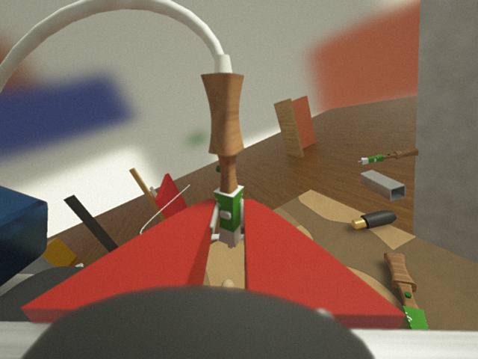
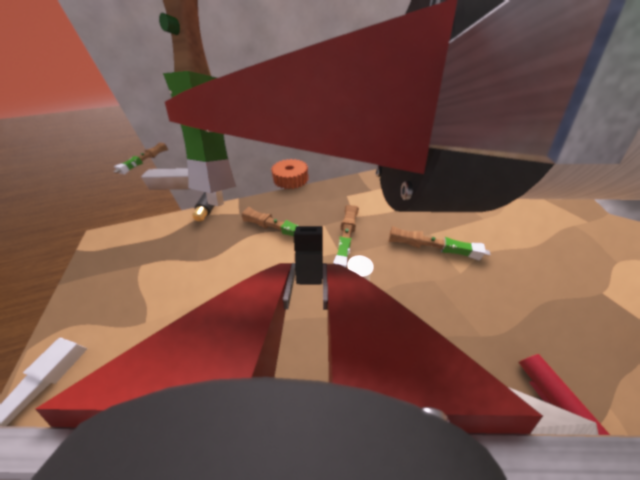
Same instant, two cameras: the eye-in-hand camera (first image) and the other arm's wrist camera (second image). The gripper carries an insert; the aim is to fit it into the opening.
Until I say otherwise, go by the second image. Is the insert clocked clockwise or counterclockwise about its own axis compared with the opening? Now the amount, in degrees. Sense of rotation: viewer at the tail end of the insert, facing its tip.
27 degrees clockwise
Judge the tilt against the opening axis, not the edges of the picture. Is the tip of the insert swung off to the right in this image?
No.
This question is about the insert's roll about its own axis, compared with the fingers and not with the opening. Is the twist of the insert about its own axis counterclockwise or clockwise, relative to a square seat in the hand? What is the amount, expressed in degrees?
27 degrees clockwise
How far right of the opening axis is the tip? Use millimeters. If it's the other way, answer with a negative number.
-32.8
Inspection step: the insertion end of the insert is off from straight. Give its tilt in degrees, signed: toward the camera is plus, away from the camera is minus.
-2°
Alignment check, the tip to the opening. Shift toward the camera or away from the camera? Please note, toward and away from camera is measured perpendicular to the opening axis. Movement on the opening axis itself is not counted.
toward
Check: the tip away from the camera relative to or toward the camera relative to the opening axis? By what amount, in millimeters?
9.2 mm away
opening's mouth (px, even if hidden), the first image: [227, 320]
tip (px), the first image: [231, 245]
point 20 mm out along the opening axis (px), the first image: [227, 291]
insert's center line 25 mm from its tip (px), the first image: [230, 211]
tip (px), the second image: [216, 204]
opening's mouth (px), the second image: [308, 229]
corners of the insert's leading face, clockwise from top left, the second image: [208, 203], [214, 202], [224, 204], [218, 206]
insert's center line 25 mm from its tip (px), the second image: [202, 128]
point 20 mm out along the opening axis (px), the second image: [307, 176]
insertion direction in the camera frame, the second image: [0.00, 0.90, 0.43]
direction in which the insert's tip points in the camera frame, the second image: [-0.04, 0.89, 0.45]
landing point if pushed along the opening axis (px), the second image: [221, 228]
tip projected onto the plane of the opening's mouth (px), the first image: [232, 257]
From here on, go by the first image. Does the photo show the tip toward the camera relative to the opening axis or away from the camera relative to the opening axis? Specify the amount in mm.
33.9 mm away
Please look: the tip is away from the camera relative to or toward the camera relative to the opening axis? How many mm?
33.9 mm away
